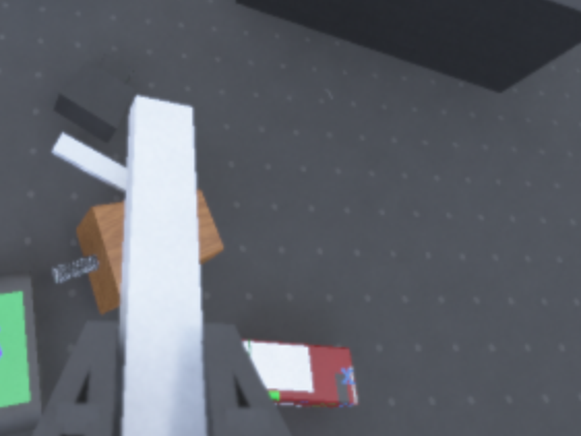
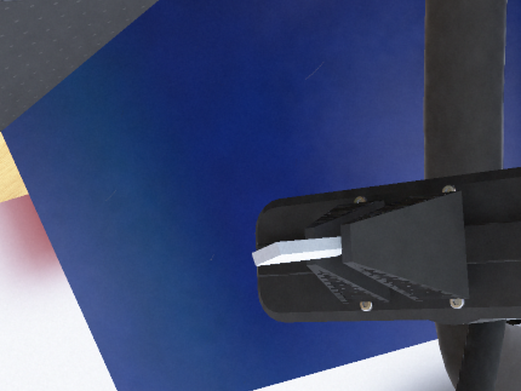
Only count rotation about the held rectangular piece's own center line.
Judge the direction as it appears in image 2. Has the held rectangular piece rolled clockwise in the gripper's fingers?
No

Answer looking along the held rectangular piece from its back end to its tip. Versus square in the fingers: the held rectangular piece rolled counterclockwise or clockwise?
Clockwise
